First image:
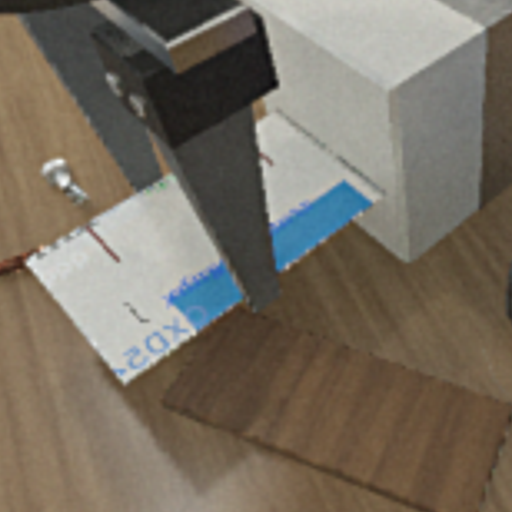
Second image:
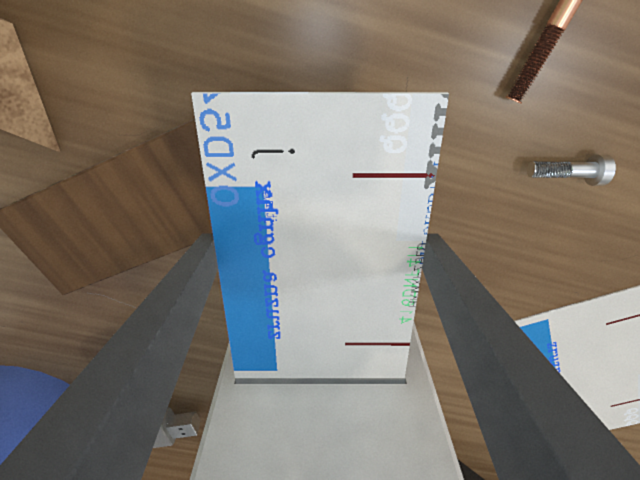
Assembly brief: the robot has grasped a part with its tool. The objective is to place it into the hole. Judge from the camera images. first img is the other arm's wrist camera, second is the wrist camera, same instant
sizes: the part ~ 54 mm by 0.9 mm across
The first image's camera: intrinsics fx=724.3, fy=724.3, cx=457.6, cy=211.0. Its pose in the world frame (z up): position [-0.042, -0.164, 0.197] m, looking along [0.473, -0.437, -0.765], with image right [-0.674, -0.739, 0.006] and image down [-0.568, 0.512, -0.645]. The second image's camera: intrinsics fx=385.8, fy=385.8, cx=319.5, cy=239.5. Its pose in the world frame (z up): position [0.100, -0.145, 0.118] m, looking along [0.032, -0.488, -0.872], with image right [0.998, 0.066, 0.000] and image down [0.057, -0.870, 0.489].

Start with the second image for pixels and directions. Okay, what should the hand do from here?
It's lined up and straight, so push it straight in.
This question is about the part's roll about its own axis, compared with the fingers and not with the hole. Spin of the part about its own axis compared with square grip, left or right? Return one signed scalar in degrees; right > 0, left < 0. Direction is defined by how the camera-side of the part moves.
0.0
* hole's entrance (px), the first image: (329, 150)
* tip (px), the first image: (325, 153)
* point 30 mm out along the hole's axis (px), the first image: (252, 200)
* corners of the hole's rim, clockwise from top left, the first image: (276, 107), (386, 192), (387, 197), (277, 112)
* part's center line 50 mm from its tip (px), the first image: (190, 241)
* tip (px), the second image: (319, 377)
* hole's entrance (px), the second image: (320, 381)
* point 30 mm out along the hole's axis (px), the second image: (320, 307)
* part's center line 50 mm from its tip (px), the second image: (320, 241)
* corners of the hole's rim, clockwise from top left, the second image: (235, 378), (405, 378), (406, 383), (234, 383)
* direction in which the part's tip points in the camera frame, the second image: [0.00, 0.87, 0.49]
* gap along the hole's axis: 1.8 mm
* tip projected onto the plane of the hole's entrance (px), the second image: (319, 381)
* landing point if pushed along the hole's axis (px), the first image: (329, 150)
